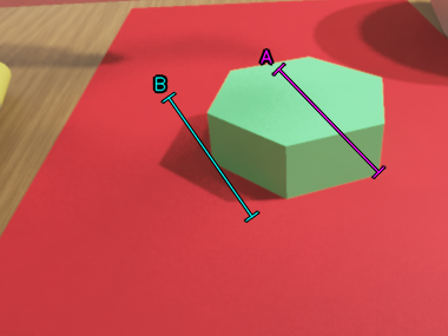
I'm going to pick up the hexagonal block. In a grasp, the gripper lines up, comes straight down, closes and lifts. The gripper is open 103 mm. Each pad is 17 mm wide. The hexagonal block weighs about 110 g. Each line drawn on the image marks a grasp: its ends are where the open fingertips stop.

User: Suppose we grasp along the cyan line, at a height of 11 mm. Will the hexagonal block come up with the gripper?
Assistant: No.
